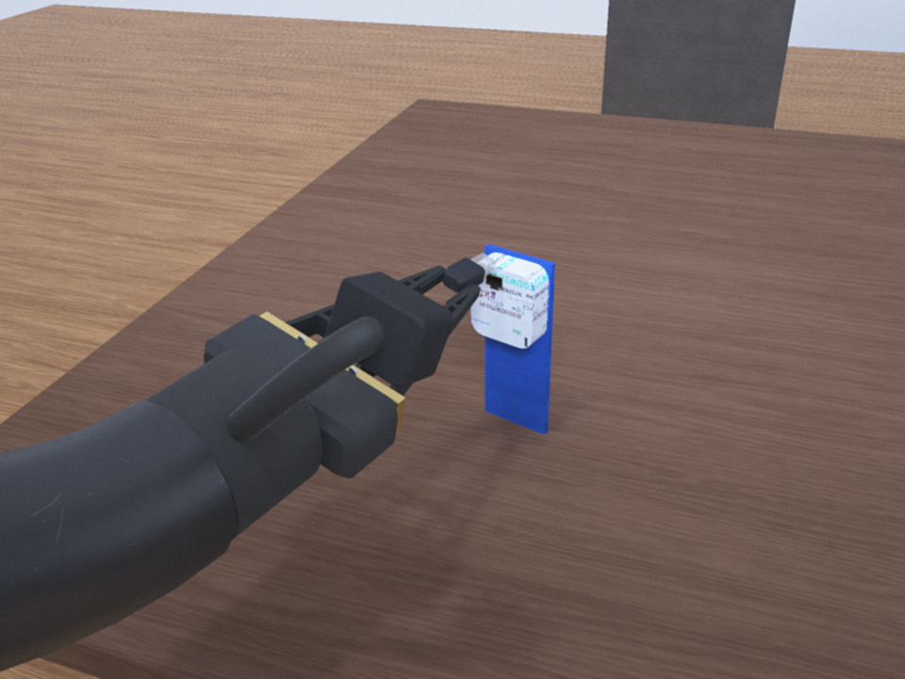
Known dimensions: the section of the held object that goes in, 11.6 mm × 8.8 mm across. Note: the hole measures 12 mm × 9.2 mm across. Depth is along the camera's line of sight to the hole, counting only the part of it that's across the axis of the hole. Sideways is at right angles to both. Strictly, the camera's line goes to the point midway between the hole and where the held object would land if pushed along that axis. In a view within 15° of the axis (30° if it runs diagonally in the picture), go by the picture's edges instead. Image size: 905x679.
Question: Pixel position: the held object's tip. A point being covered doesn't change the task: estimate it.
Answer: (489, 261)
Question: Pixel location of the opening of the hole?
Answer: (494, 281)
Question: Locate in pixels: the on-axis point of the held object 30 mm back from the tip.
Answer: (457, 279)
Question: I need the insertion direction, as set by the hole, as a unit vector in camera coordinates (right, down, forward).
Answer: [0.59, -0.44, 0.68]
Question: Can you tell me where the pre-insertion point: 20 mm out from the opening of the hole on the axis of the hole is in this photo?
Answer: (476, 293)
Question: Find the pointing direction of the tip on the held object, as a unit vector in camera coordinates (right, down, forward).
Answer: [0.65, -0.42, 0.64]
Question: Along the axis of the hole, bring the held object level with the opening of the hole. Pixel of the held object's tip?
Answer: (494, 257)
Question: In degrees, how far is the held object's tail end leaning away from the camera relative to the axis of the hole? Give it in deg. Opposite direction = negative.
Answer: 3.2
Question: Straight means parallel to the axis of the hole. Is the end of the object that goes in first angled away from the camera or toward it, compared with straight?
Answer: toward
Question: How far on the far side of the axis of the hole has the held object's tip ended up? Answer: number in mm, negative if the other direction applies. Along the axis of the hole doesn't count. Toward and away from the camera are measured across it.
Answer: -11
